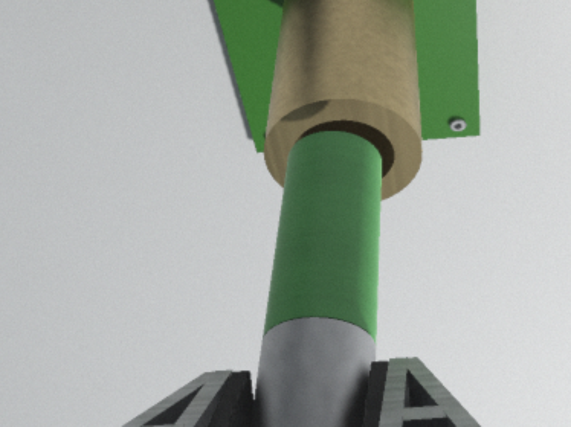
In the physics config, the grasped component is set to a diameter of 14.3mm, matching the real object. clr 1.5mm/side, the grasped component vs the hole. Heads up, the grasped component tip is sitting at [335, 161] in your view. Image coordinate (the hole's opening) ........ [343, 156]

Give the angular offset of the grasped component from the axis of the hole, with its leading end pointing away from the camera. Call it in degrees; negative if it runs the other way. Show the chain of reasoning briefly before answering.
If it were straight, the grasped component would be seen about 47° from end-on
It's seen about 49° from end-on
Its back end leans 49 - 47 = 2° away from the camera, so its leading end points towards the camera
Answer: -2
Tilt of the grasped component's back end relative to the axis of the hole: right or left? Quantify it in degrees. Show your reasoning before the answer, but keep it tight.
Leading end at [335, 161]
30 mm back along its center line: [319, 342]
If it were straight, that would be at [326, 338]
The difference has a component of 7.2 px left
At about 8.02 px/mm, that's 7.2 / 8.02 = 0.9 mm
Its back end leans asin(0.9 / 30) = 2° that way, so its leading end points right
Answer: 2° left
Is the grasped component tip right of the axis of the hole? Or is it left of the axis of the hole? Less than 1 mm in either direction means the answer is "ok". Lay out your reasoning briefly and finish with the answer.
Leading end at [335, 161], hole at [343, 156]
Gap along the axis ≈ 9.8 mm
Pushed straight in, it lands at [337, 116]
Its miss has a component of 7.9 px left
Scale that way ≈ 6.09 px/mm
Offset = 7.9 / 6.09 = 1.3 mm
Answer: left
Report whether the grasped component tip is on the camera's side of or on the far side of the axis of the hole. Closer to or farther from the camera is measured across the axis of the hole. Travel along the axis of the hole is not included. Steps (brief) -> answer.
Leading end at [335, 161], hole at [343, 156]
Gap along the axis ≈ 9.8 mm
Pushed straight in, it lands at [337, 116]
Its miss has a component of 39.8 px towards the camera
Scale that way ≈ 4.25 px/mm
Offset = 39.8 / 4.25 = 9.4 mm
Answer: camera's side
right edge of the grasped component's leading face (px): [381, 163]
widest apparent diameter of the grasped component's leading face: 94 px
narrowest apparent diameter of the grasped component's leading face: 61 px
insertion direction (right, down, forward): [-0.03, -0.65, 0.76]
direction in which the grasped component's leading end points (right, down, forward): [0.00, -0.67, 0.74]
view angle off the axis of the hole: 47°
